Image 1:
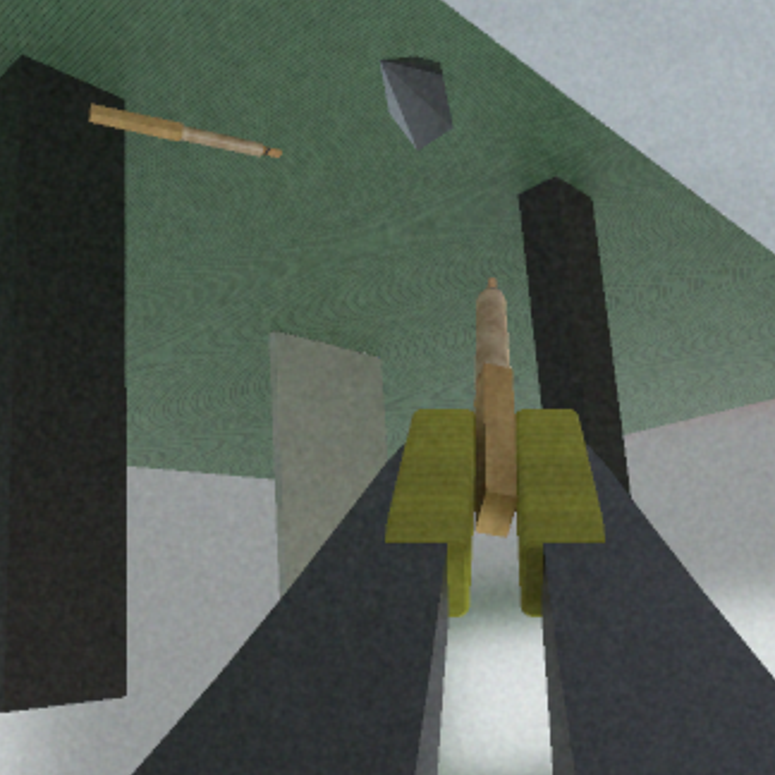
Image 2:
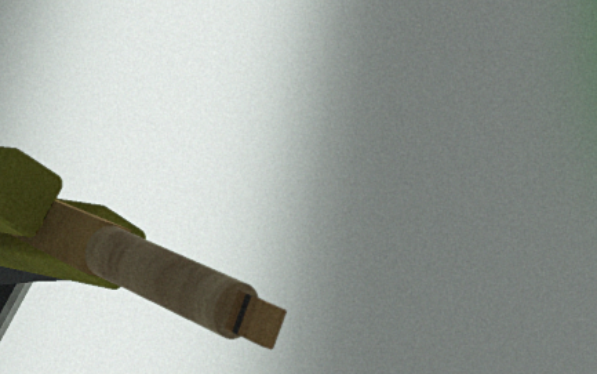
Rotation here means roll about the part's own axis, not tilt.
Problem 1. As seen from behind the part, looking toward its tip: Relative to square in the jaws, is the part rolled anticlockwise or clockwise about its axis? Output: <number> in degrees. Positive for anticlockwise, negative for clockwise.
-13
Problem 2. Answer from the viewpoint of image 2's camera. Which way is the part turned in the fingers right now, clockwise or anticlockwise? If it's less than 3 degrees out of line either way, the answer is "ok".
Anticlockwise
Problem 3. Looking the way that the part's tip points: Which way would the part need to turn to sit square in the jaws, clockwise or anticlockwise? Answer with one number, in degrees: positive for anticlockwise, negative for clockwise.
+13
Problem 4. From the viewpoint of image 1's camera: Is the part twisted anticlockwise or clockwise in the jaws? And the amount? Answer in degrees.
Clockwise, 13 degrees
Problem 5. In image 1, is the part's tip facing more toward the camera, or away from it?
Away
